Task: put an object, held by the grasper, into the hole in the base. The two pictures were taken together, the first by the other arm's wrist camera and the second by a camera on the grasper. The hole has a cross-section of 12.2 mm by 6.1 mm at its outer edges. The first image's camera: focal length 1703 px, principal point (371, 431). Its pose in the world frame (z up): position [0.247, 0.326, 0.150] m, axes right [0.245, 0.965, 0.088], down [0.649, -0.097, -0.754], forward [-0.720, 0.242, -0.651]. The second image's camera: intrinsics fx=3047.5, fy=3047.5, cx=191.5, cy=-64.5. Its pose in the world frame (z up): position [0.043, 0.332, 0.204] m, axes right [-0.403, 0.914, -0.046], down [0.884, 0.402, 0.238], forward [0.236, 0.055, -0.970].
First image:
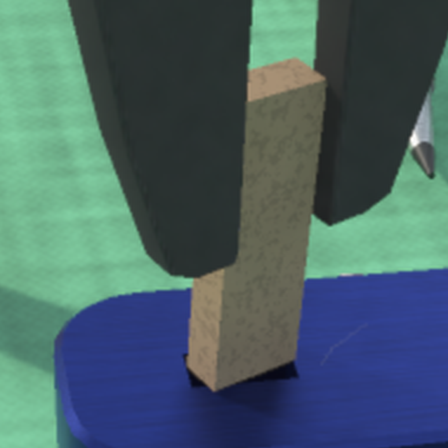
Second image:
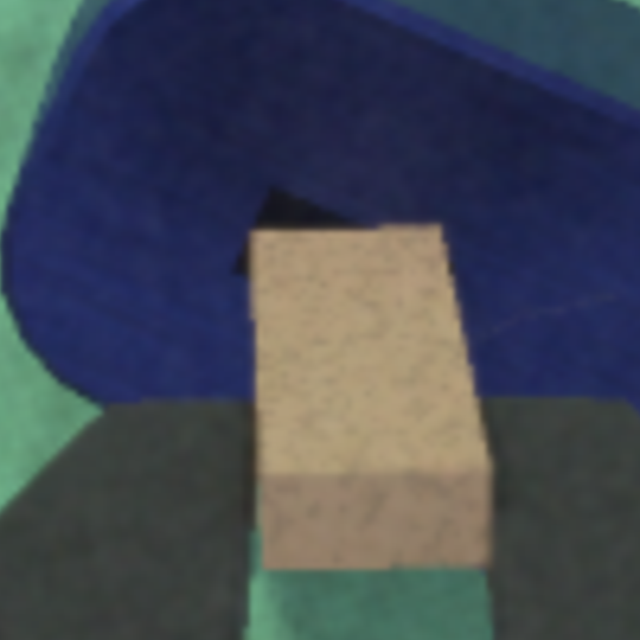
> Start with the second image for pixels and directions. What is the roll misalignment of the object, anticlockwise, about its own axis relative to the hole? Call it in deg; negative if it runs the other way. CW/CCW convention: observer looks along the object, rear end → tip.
25.3

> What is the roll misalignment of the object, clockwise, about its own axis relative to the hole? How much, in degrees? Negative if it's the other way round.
-25.3

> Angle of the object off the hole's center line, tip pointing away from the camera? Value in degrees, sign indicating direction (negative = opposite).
-0.2

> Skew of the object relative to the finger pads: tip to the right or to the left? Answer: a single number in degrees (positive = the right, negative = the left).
-2.3

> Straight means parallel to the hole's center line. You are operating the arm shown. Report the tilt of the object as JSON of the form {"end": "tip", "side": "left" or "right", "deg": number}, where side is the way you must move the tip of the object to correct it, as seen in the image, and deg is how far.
{"end": "tip", "side": "right", "deg": 2.1}
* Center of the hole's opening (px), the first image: (240, 366)
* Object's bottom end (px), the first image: (241, 362)
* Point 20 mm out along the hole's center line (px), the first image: (247, 217)
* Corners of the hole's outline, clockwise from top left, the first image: (182, 354), (288, 344), (299, 378), (191, 388)
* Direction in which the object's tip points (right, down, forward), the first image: [-0.12, 0.77, 0.63]
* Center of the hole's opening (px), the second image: (343, 268)
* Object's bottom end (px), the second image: (346, 269)
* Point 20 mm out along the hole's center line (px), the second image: (344, 395)
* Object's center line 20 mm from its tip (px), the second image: (361, 398)
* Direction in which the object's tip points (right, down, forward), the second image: [0.01, -0.24, 0.97]
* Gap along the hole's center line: 0 mm
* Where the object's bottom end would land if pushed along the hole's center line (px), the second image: (346, 267)
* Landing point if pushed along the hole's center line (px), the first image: (241, 365)
